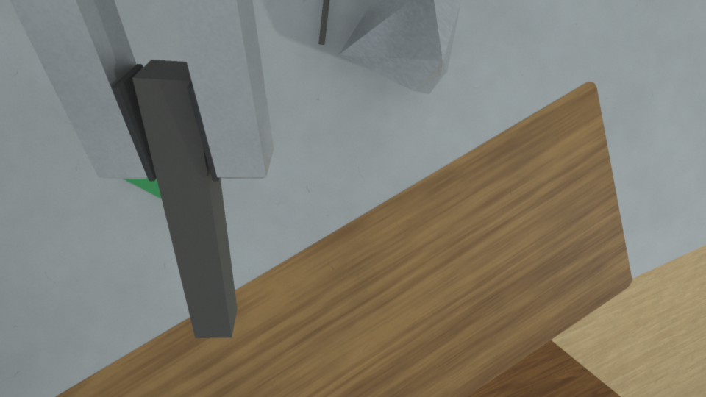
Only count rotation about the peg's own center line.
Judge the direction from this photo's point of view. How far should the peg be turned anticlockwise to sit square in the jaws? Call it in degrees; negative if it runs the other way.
-4
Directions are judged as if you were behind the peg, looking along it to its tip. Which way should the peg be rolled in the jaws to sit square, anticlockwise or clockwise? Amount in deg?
4 deg clockwise
